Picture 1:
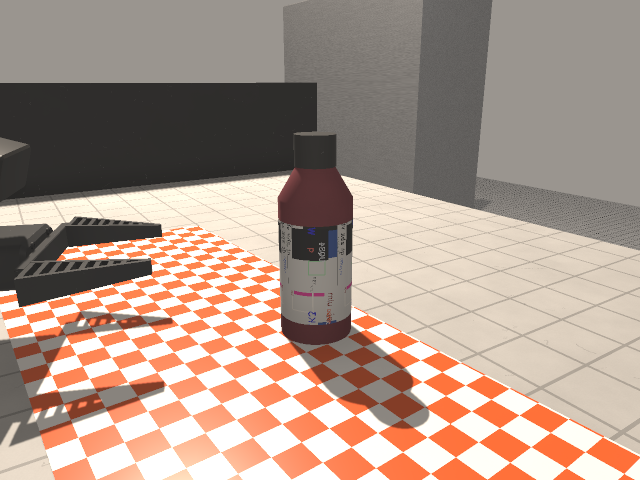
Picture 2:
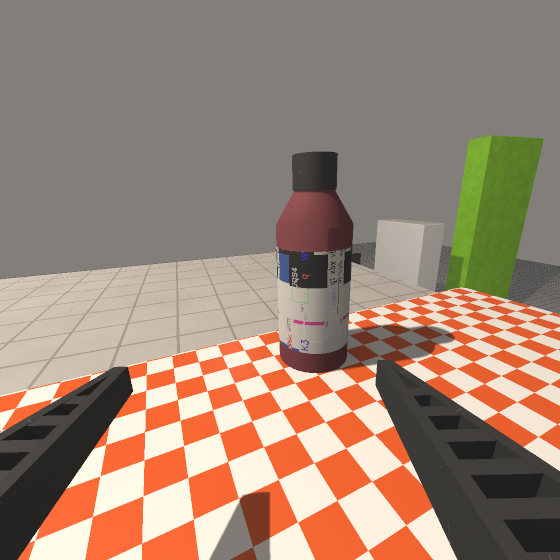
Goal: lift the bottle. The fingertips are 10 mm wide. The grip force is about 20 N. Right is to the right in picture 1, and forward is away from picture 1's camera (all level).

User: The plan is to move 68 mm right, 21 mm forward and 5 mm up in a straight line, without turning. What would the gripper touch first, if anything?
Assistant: Nothing
